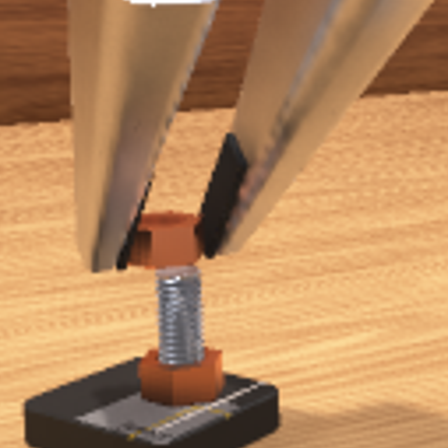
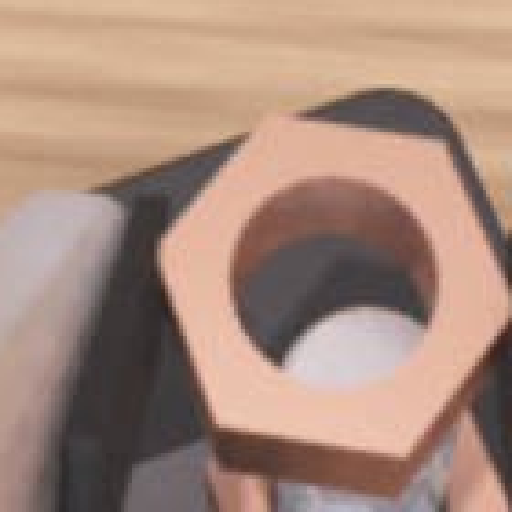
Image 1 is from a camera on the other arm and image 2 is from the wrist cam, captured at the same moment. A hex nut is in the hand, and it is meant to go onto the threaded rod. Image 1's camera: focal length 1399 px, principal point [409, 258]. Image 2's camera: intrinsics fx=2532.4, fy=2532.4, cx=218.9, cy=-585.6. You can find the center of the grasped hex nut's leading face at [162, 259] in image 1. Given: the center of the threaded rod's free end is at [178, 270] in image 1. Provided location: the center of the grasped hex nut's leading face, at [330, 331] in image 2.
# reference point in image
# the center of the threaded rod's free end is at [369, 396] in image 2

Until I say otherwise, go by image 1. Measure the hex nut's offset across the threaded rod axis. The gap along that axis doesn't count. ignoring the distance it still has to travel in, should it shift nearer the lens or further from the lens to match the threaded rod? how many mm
nearer the lens, 1.5 mm
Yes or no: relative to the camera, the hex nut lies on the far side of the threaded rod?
Yes
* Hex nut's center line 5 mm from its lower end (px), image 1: [161, 236]
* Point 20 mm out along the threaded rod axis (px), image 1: [174, 178]
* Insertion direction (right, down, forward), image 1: [-0.01, 0.97, 0.26]
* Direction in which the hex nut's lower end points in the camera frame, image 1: [-0.01, 0.97, 0.26]
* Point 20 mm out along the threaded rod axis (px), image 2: [384, 271]
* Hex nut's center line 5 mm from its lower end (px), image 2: [332, 301]
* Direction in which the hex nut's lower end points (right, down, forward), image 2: [0.01, 0.60, 0.80]
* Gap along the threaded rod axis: 0.22 cm
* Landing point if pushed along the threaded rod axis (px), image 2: [329, 344]
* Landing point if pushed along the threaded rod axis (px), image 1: [163, 268]
